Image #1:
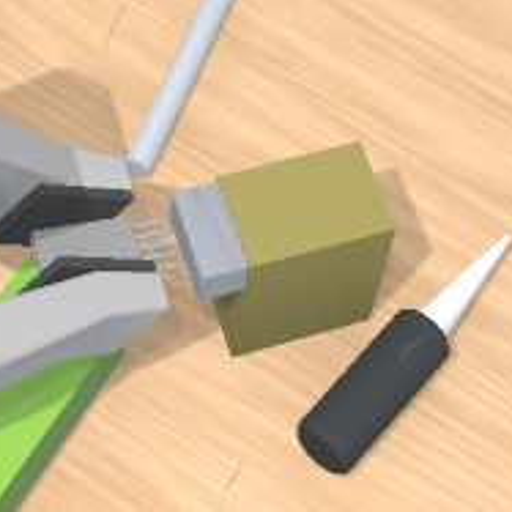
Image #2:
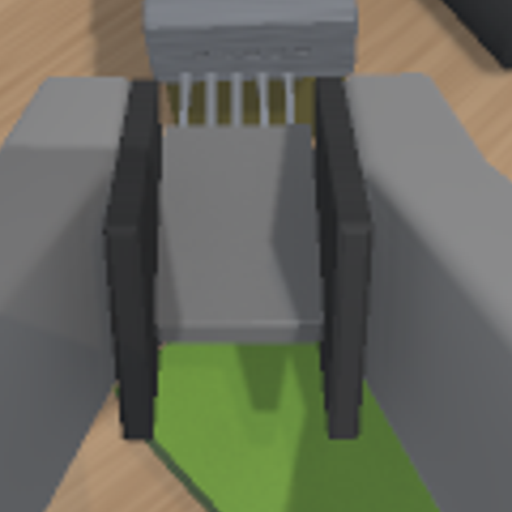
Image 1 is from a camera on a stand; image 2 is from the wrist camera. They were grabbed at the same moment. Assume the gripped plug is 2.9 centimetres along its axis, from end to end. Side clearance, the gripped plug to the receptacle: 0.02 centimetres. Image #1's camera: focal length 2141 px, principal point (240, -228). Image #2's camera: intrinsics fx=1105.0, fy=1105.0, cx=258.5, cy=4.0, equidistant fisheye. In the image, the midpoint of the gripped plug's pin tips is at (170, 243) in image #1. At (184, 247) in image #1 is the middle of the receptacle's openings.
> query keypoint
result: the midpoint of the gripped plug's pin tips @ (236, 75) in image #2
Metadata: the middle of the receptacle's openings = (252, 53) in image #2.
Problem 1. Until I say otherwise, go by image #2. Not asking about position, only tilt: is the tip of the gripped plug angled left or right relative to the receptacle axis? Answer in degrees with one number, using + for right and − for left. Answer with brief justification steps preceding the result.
Tip at (236, 75)
20 mm back along its center line: (238, 242)
If it were straight, that would be at (241, 263)
The difference has a component of 2.0 px left
At about 11.3 px/mm, that's 2.0 / 11.3 = 0.2 mm
Its rear end leans asin(0.2 / 20) = 1° that way, so its tip points right
So: 1

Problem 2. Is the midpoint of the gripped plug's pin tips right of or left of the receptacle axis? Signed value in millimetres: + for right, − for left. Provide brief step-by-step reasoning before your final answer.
Tip at (236, 75), receptacle at (252, 53)
Gap along the axis ≈ 2.5 mm
Pushed straight in, it lands at (236, 54)
Its miss has a component of 15.9 px left
Scale that way ≈ 9.98 px/mm
Offset = 15.9 / 9.98 = 1.6 mm
So: -1.6

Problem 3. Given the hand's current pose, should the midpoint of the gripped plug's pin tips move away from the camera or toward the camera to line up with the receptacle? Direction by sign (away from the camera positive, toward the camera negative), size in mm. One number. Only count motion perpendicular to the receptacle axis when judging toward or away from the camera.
-0.1

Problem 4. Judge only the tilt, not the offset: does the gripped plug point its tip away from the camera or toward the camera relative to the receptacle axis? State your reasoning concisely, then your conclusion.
Tip at (236, 75)
20 mm back along its center line: (238, 242)
If it were straight, that would be at (241, 263)
The difference has a component of 16.5 px toward the camera
At about 4.36 px/mm, that's 16.5 / 4.36 = 3.8 mm
Its rear end leans asin(3.8 / 20) = 11° that way, so its tip points away from the camera
So: Away

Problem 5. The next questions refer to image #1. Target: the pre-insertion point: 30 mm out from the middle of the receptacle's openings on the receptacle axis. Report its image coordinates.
(46, 282)

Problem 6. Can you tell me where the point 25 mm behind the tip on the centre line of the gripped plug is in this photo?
(58, 261)

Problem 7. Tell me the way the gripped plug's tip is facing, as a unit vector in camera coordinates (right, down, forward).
[0.91, -0.06, 0.41]

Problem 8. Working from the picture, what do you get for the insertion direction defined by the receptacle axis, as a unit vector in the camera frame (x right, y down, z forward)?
[0.94, -0.19, 0.27]

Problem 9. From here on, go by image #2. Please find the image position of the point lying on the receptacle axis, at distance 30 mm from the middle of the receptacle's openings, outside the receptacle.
(261, 340)

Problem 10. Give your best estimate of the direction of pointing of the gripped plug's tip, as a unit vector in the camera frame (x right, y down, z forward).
[-0.02, -0.69, 0.73]

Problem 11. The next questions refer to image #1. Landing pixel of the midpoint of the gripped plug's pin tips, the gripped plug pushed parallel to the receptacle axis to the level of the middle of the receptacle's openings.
(182, 240)

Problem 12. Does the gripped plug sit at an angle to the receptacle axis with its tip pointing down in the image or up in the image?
Down

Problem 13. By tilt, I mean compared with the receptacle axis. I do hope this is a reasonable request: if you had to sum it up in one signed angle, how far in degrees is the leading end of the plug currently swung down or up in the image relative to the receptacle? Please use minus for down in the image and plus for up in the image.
-5°
